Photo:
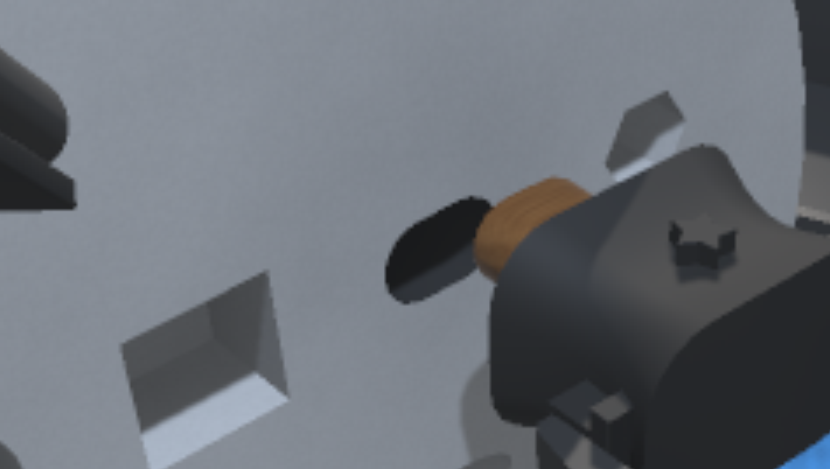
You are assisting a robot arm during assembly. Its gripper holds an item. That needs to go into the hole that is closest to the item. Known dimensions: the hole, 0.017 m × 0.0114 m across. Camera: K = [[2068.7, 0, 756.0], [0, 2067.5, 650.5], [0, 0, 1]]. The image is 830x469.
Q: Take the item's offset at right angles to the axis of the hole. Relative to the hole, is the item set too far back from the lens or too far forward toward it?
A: Too far forward toward the lens, 3.4 mm.
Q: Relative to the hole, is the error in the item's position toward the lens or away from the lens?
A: Toward the lens
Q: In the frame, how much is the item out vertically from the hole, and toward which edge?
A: 7.8 mm, toward the top edge
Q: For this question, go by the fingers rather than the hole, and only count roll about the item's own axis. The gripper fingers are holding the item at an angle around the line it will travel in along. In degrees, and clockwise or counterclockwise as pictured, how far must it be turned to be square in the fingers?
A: 6 degrees, counterclockwise
